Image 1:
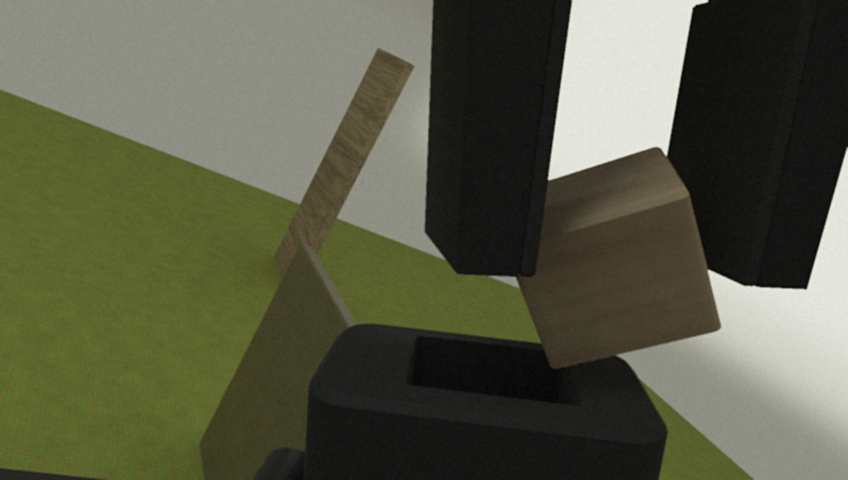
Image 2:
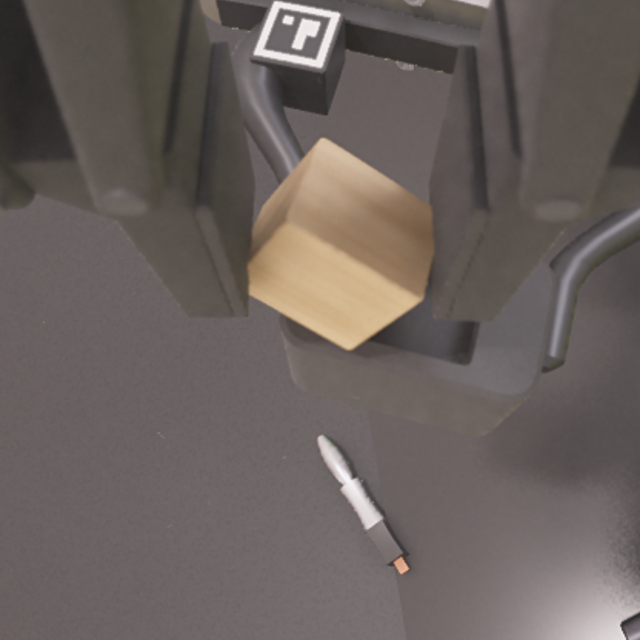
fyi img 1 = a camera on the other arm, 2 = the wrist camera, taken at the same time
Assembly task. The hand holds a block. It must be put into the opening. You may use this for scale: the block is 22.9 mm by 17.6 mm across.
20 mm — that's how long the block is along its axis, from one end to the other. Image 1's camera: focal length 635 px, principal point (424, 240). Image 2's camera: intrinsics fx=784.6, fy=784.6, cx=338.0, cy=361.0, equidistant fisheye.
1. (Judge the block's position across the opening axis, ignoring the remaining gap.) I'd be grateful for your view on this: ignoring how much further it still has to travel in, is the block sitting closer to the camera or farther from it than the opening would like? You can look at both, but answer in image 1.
farther
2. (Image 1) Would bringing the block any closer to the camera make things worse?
No
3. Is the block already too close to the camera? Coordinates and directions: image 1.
No
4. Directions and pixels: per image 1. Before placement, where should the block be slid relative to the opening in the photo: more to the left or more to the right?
It should be slid more to the left.
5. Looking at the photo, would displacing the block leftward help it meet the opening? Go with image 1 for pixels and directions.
Yes
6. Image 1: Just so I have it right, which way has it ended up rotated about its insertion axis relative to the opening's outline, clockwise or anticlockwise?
Clockwise
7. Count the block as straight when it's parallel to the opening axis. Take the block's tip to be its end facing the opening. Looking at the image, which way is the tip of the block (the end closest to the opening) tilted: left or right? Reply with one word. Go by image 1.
right
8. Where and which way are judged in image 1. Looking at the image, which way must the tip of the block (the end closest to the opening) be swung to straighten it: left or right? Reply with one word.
left
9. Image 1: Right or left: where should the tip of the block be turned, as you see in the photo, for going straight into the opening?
left
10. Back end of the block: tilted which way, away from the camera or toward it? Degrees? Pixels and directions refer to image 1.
Toward the camera, 20°
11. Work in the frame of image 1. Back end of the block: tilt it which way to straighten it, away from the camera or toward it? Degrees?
Away from the camera, 20°
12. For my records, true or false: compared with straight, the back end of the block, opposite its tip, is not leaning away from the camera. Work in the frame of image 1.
True
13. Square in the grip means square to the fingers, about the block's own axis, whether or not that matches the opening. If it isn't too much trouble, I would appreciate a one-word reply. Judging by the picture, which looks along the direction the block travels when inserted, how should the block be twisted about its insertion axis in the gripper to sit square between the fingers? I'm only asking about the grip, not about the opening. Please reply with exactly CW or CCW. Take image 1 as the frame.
CCW
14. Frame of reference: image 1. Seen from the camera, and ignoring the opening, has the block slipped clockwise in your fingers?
Yes
